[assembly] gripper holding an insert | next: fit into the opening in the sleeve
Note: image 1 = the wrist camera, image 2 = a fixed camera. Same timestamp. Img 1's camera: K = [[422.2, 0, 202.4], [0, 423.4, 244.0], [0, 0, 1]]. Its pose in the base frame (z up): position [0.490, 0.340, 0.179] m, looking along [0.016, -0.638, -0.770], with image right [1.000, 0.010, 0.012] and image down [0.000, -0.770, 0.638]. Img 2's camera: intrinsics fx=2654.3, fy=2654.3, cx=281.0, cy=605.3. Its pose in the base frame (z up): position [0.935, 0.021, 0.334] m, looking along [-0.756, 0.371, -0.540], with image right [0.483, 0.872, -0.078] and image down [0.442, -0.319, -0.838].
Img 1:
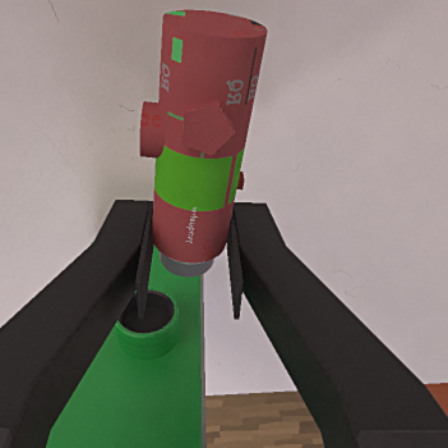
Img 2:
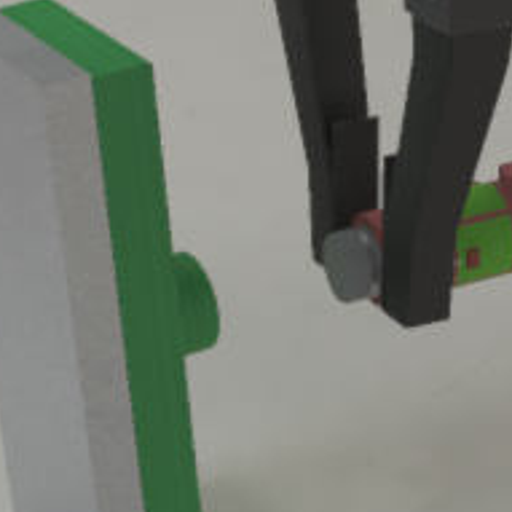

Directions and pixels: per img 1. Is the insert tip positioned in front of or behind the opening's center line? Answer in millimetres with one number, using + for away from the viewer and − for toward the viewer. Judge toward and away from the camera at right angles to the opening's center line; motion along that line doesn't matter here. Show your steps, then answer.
Img 1: tip at [186, 259], opening at [145, 310]
Img 2: tip at [336, 269], opening at [197, 299]
Let g be the gap along the axis, d the offset away from img 1's camera, and s the offset to the right in img 1
s ≈ 13.3 mm
In img 1 it looks 12.6 mm out along the axis: 0.67 g + 0.74 d - 0.05 s = 12.6
In img 2 it looks 29.8 mm out along the axis: 0.93 g - 0.21 d + 0.31 s = 29.8
Solving: g = 26.3 mm, d = -5.9 mm
Final answer: -5.9

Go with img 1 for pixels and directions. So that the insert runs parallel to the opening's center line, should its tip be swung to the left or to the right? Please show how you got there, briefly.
Tip at [186, 259]
50 mm back along its center line: [208, 78]
If it were straight, that would be at [183, 77]
The difference has a component of 25.4 px to the right
At about 4.83 px/mm, that's 25.4 / 4.83 = 5.3 mm
Its back end leans asin(5.3 / 50) = 6° that way, so its tip points to the left
Final answer: right
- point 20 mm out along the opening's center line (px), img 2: [279, 273]
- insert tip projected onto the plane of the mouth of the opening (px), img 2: [225, 304]
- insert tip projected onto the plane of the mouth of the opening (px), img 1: [187, 320]

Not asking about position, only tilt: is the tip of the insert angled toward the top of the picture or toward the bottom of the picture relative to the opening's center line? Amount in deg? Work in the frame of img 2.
3° up

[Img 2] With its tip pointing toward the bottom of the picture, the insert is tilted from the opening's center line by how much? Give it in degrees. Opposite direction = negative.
-3
